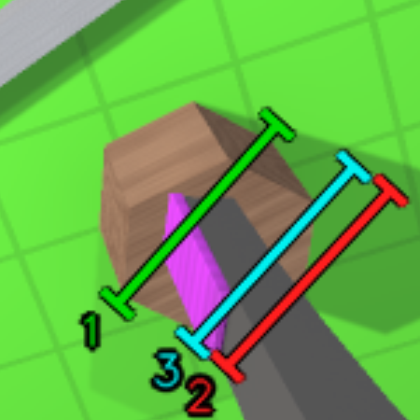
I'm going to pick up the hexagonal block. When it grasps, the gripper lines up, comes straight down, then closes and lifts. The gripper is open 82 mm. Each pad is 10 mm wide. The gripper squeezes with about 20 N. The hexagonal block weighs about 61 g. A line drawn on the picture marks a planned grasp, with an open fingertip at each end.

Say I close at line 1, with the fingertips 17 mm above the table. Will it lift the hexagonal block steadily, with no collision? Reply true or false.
true
